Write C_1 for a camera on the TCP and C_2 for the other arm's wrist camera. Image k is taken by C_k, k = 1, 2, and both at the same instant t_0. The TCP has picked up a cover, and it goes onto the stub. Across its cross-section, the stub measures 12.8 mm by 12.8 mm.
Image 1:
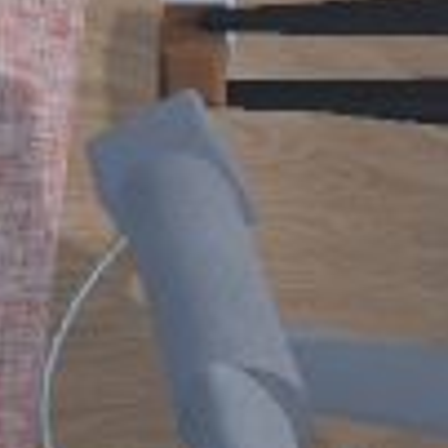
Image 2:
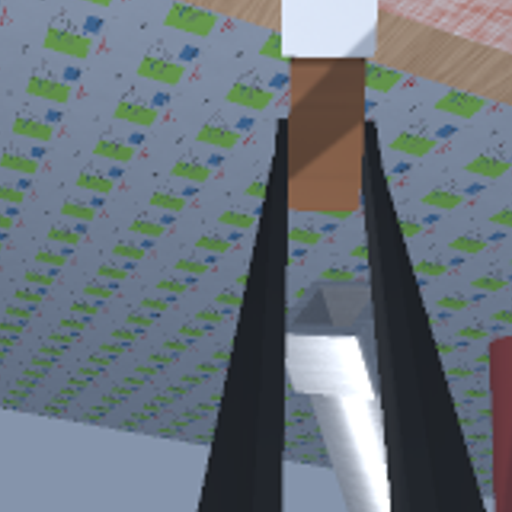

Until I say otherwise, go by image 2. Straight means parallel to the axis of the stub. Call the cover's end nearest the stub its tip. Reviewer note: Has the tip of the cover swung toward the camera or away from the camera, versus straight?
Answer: The tip has swung 13° away from the camera.

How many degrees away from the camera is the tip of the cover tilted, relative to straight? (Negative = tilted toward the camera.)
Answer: 13°

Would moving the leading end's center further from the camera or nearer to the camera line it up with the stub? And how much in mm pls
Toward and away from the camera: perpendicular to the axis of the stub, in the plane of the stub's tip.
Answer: 3.7 mm nearer

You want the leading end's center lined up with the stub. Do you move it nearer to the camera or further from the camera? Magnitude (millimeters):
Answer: 3.7 mm nearer

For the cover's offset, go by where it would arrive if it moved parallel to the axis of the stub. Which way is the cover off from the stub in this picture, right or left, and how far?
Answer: Right, 2.9 mm

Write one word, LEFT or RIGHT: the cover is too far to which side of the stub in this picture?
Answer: RIGHT

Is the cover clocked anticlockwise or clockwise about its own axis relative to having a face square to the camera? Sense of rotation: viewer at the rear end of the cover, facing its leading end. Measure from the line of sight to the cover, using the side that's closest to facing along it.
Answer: anticlockwise

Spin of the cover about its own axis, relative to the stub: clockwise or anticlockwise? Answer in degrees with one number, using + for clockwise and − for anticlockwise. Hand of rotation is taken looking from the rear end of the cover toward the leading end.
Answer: -26

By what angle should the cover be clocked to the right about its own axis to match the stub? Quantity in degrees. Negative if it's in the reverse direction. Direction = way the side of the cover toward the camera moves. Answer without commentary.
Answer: +26

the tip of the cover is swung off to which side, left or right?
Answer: left

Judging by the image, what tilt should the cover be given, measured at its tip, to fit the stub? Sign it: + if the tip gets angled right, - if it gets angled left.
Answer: 18°
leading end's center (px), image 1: (163, 154)
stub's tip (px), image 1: (191, 80)
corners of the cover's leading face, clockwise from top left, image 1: (81, 141), (192, 83), (241, 167), (137, 220)
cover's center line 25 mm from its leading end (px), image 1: (194, 254)
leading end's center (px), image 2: (334, 305)
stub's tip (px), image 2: (323, 196)
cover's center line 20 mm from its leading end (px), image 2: (361, 388)
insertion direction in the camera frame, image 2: [-0.01, -0.89, -0.46]
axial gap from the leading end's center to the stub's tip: 30.2 mm
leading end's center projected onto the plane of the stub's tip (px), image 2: (338, 185)
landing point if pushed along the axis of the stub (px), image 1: (172, 96)

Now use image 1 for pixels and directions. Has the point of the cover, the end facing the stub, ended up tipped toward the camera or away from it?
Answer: Toward the camera

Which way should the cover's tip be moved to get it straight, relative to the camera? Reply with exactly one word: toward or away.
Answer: away

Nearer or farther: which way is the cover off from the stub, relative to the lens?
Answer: Farther
